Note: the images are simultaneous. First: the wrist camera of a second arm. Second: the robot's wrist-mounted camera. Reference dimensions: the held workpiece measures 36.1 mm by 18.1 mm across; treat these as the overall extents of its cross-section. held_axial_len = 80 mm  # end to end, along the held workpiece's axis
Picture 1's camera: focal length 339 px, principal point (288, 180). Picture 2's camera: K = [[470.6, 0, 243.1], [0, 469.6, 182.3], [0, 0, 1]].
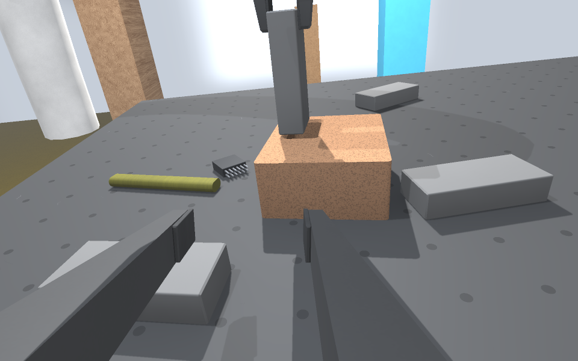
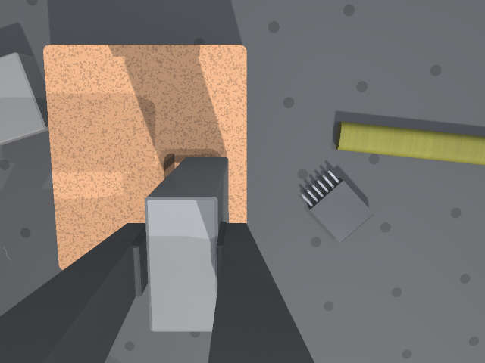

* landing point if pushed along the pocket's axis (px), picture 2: (207, 198)
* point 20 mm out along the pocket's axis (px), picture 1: (302, 102)
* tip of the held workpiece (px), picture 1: (295, 126)
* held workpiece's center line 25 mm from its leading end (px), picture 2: (201, 214)
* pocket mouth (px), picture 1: (304, 128)

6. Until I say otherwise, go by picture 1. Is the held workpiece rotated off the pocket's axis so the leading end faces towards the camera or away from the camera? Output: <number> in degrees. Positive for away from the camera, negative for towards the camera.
0
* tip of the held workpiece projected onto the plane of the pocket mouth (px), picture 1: (295, 129)

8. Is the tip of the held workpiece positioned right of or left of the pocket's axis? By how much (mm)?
7.0 mm left
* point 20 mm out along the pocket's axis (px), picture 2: (185, 213)

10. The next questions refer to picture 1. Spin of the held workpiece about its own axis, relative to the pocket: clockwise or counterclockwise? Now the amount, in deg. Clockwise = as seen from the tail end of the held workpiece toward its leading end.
0°
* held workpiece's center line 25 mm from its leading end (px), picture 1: (292, 93)
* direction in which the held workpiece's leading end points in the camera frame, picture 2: [0.00, -0.18, 0.98]
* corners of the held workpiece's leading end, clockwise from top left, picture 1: (288, 120), (308, 119), (302, 134), (280, 134)
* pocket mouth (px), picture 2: (191, 201)
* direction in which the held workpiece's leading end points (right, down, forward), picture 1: [0.09, 0.89, 0.45]
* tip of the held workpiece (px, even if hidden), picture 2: (207, 199)

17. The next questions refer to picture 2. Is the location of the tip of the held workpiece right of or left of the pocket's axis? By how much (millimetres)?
6.8 mm right

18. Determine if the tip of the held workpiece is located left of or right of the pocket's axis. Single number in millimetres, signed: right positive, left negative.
+6.8
